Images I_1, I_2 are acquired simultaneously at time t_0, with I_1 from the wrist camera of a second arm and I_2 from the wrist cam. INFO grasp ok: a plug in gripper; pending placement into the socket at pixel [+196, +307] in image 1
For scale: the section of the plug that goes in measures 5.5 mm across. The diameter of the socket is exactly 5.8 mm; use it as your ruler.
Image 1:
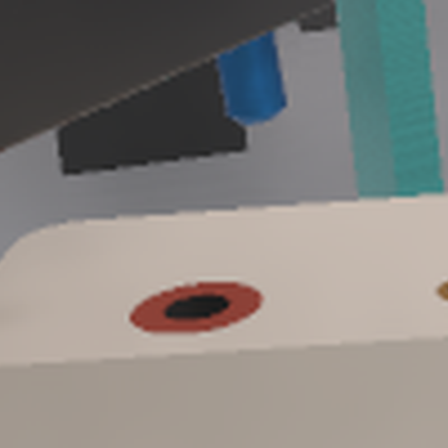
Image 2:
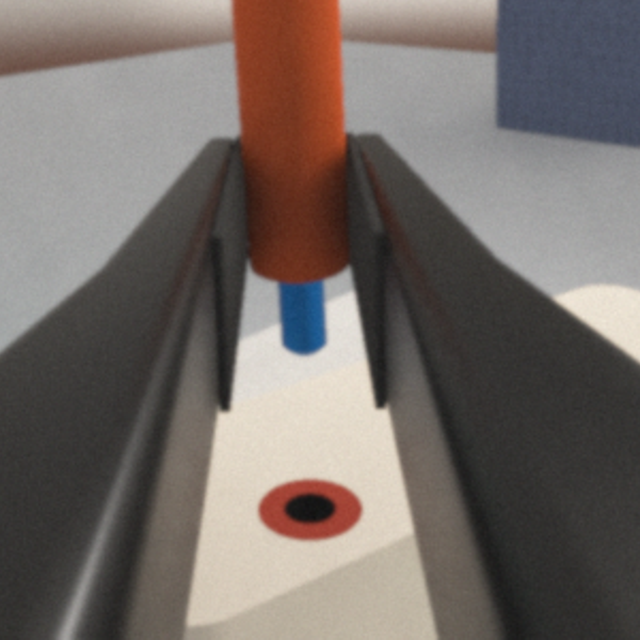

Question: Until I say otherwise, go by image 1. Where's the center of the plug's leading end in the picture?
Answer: x=258, y=117
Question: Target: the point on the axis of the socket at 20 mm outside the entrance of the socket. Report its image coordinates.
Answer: x=166, y=85
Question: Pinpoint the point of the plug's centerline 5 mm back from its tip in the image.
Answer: x=248, y=64
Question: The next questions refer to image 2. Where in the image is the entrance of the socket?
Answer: x=310, y=508
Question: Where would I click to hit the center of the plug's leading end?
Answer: x=304, y=348
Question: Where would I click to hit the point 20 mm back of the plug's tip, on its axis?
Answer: x=295, y=188
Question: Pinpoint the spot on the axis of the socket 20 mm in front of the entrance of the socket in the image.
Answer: x=305, y=339
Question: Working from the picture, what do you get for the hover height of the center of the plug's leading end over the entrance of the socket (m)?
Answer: 0.0142
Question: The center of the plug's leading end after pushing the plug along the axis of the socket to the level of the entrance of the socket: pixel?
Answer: x=307, y=457
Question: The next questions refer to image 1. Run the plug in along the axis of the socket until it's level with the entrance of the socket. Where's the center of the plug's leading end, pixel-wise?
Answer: x=277, y=266
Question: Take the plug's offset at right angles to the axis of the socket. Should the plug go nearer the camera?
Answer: Yes
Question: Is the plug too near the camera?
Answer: No
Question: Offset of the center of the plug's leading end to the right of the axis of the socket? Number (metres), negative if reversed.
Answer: 0.0075
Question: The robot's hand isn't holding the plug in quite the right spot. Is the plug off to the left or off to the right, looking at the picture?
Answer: It's off to the right.
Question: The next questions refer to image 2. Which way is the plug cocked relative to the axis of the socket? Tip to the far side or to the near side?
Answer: Far side
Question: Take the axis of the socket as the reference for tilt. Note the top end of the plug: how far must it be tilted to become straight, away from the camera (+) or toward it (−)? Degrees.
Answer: 3°
